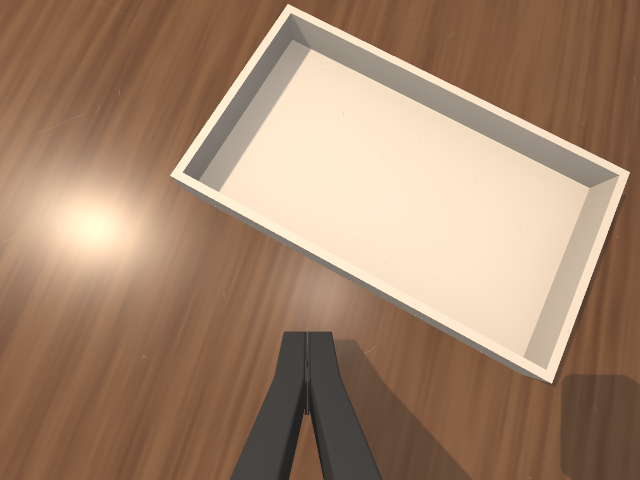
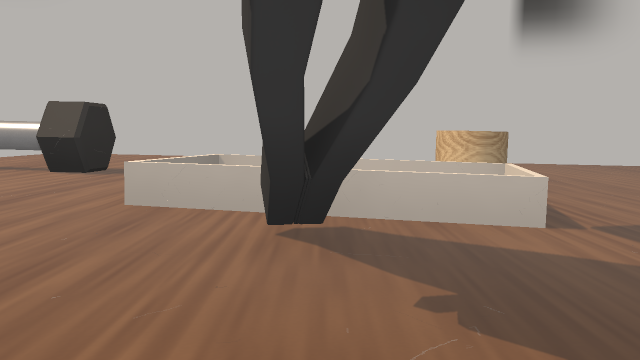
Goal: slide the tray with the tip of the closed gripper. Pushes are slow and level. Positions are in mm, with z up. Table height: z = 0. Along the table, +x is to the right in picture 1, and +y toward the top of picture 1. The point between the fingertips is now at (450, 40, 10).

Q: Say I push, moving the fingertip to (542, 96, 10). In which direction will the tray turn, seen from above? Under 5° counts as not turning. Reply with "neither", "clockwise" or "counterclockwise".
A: counterclockwise
